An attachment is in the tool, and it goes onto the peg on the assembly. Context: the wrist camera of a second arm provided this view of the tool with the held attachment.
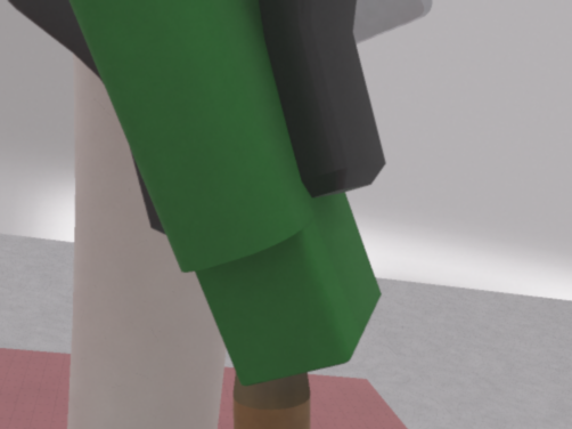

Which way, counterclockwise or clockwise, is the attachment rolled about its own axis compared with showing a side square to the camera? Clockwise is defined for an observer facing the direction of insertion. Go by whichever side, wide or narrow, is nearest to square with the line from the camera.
clockwise
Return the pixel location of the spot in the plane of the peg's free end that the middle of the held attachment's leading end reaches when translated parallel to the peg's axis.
[316, 378]
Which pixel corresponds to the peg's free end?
[271, 382]
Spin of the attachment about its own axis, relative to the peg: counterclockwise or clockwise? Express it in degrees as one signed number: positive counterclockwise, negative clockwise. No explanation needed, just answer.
-19
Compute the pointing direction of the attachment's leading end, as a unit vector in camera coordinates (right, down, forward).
[0.35, 0.91, 0.21]
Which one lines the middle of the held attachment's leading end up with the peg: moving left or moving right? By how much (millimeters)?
5.8 mm left
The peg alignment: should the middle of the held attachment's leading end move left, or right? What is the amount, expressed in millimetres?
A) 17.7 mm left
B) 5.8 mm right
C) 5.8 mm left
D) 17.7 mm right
C
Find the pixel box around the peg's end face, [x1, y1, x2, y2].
[233, 358, 310, 409]
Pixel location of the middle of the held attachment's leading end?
[316, 337]
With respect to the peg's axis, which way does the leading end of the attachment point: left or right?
right
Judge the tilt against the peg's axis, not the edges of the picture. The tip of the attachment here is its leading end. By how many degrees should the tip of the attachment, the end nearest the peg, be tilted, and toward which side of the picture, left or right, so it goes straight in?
20° to the left
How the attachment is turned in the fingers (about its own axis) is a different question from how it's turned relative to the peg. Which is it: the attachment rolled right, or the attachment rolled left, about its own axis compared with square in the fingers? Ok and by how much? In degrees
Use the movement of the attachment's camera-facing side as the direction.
12° right
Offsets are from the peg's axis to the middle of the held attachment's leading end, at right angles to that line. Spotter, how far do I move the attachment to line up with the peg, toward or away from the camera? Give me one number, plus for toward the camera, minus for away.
+1.4 mm
